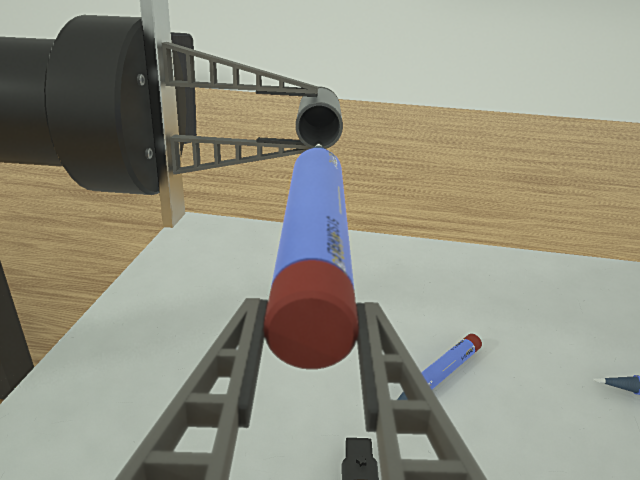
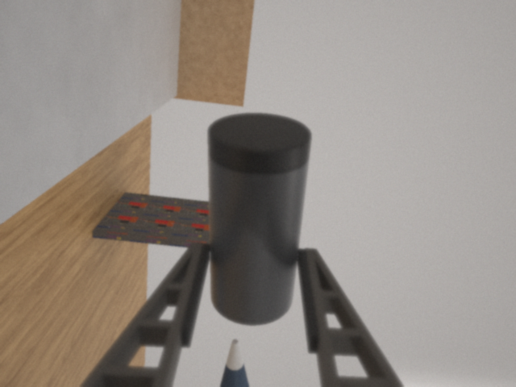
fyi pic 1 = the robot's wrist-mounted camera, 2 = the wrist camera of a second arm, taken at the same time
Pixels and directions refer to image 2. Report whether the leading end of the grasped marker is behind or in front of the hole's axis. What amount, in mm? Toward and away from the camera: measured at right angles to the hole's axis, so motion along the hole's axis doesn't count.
0.2 mm behind
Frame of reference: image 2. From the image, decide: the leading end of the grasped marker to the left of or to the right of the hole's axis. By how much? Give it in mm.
4.2 mm left
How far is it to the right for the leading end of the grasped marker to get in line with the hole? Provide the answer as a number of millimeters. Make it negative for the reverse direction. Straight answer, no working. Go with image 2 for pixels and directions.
4.2
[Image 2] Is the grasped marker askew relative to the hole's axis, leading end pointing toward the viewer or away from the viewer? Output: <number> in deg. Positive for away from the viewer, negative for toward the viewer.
0.2
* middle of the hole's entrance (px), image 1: [319, 126]
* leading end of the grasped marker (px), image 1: [318, 146]
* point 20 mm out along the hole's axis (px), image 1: [318, 137]
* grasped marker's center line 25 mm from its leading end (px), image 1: [318, 162]
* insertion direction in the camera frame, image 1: [0.01, -0.43, 0.91]
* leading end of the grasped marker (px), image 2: [235, 341]
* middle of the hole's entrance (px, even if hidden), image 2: [251, 294]
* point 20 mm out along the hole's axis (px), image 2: [249, 345]
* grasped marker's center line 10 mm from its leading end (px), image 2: [234, 364]
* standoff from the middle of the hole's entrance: 18.7 mm
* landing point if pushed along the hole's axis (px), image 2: [236, 293]
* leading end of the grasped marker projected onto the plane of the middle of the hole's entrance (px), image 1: [319, 135]
